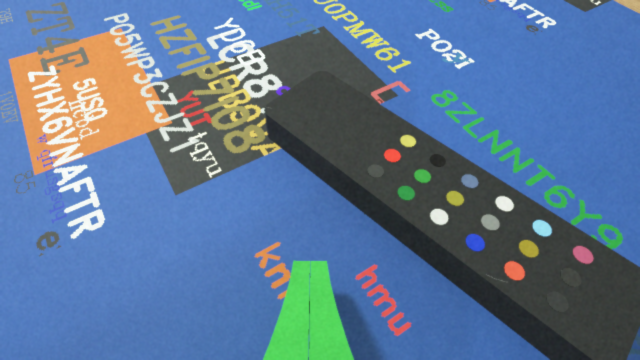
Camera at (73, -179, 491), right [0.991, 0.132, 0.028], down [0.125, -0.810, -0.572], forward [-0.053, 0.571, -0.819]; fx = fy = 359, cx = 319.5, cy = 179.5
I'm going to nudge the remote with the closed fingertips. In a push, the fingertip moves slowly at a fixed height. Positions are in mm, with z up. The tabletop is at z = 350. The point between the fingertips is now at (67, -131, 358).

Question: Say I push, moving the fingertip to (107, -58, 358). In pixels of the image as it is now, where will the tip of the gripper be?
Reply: (412, 144)

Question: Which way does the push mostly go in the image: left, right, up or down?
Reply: up

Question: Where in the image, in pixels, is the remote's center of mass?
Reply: (424, 193)

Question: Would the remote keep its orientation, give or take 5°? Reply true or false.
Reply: false

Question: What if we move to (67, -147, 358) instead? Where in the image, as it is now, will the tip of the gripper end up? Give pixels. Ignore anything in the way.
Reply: (303, 319)

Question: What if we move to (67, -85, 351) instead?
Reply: (324, 187)
